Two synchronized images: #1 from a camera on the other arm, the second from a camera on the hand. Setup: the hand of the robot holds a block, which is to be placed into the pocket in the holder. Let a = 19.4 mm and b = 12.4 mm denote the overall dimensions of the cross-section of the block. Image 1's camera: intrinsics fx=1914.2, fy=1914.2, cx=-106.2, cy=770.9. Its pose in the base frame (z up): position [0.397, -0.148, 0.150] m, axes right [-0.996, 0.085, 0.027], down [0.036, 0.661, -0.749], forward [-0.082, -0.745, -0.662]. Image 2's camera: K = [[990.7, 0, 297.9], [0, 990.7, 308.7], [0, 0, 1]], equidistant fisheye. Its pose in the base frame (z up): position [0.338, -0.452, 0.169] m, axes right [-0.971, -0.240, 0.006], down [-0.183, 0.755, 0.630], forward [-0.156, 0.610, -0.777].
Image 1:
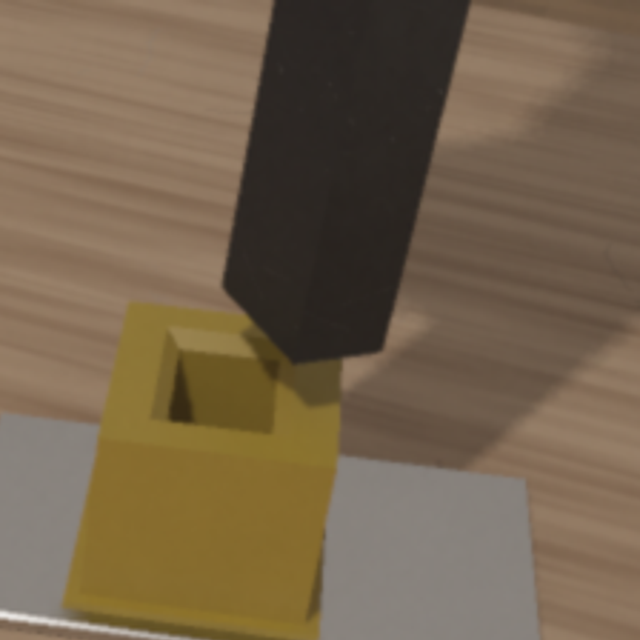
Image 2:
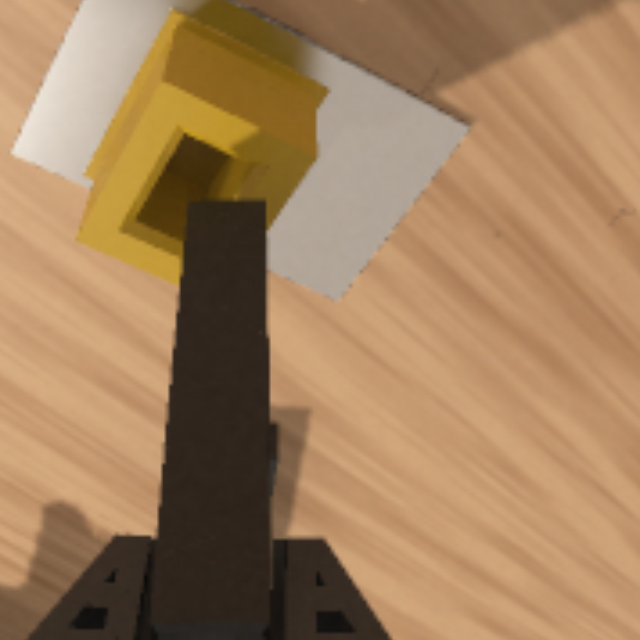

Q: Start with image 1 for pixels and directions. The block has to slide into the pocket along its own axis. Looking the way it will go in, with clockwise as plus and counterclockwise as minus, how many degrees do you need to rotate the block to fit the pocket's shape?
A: +30.1°
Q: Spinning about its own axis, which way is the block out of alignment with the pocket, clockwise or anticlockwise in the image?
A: It's out anticlockwise.
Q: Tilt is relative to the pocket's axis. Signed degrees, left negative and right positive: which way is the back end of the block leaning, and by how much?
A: +1.6°
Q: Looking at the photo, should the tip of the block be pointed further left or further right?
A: It should be pointed further right.
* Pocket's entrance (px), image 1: [226, 379]
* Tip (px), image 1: [299, 324]
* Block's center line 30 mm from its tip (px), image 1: [350, 86]
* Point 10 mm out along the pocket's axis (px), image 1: [237, 307]
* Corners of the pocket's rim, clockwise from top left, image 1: [181, 335], [282, 347], [274, 426], [167, 413]
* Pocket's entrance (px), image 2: [191, 199]
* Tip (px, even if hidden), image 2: [229, 246]
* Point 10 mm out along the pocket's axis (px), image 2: [186, 233]
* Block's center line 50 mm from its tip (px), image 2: [221, 478]
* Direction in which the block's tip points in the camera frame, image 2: [-0.03, -0.64, 0.77]
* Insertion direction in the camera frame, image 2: [-0.01, -0.63, 0.78]
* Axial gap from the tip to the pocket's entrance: 8.6 mm
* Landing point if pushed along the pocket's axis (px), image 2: [232, 217]
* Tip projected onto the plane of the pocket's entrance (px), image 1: [287, 385]
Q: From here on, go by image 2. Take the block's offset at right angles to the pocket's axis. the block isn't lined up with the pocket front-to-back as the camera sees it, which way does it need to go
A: forward, toward the camera
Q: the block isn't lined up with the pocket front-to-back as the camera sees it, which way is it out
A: back, away from the camera
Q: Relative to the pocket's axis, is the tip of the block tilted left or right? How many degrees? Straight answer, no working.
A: Left, 1.4°
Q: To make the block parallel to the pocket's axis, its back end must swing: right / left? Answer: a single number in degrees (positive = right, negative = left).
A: -1.4
